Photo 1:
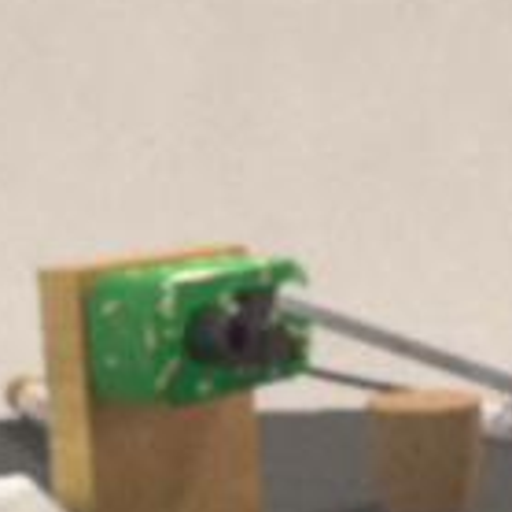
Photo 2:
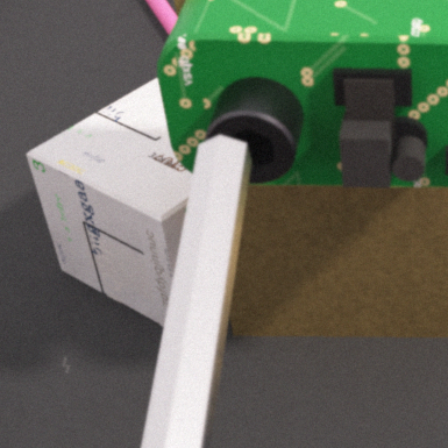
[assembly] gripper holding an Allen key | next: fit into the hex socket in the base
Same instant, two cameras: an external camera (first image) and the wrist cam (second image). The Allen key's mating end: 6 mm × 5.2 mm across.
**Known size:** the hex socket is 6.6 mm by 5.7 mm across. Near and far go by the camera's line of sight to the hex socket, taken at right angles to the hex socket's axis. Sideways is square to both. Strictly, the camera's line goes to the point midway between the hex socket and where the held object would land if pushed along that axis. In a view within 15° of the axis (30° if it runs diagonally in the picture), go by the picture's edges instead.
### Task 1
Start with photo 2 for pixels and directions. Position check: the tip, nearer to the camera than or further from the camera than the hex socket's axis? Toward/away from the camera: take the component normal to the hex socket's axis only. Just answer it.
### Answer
Nearer
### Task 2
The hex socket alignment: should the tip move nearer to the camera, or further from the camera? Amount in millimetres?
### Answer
7.5 mm further
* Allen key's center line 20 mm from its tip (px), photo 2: [199, 306]
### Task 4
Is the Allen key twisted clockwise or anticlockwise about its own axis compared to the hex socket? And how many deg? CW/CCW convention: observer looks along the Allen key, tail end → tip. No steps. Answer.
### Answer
2° anticlockwise
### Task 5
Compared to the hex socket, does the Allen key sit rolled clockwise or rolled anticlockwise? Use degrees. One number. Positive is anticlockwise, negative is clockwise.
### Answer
2
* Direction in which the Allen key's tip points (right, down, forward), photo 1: [-0.85, -0.32, 0.41]
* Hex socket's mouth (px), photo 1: [237, 337]
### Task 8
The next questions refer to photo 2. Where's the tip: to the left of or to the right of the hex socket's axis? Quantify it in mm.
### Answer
2.6 mm left
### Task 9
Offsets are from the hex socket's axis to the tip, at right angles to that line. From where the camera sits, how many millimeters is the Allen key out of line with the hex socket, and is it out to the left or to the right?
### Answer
2.6 mm, to the left
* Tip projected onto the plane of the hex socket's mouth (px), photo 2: [243, 96]
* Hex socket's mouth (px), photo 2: [249, 150]
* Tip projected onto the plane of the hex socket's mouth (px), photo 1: [235, 293]
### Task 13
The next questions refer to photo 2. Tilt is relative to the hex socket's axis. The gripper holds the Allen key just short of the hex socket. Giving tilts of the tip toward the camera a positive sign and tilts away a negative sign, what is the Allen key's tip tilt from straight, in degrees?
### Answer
+13°
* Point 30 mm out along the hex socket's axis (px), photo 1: [370, 346]
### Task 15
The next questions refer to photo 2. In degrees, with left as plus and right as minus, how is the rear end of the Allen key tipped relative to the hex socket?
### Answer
-6°
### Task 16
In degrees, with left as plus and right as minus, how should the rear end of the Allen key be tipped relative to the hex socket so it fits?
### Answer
+6°
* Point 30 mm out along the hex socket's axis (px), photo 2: [198, 325]
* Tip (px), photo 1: [282, 296]
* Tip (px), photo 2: [225, 150]
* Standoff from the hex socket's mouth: 11.0 mm
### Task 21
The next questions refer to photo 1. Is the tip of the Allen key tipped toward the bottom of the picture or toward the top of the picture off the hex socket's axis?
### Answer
Up
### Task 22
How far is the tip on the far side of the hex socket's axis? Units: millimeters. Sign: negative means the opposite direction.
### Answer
-1.2
